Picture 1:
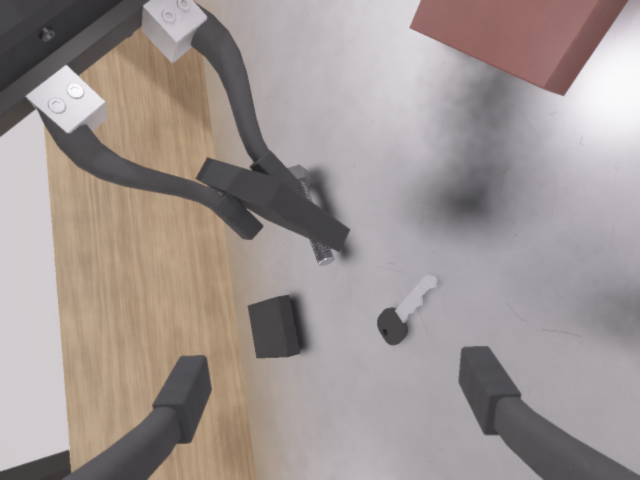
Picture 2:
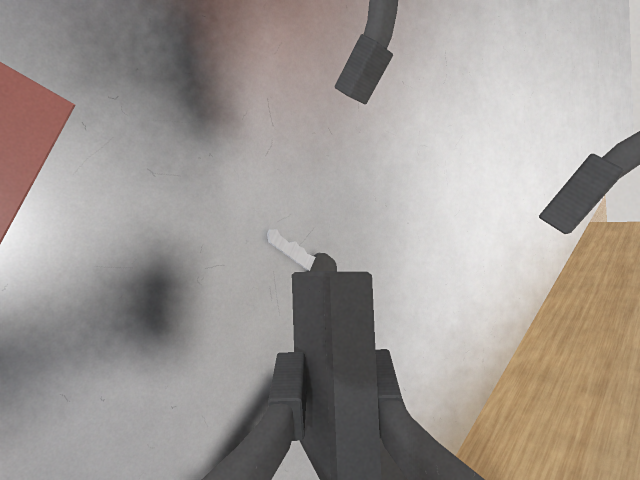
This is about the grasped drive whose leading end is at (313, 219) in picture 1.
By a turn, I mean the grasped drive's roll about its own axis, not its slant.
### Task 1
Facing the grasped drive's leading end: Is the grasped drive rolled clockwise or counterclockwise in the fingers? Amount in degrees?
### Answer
counterclockwise, 17.2°
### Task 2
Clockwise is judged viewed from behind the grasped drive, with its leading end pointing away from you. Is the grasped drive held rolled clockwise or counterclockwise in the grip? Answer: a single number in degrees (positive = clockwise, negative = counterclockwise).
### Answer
17.2
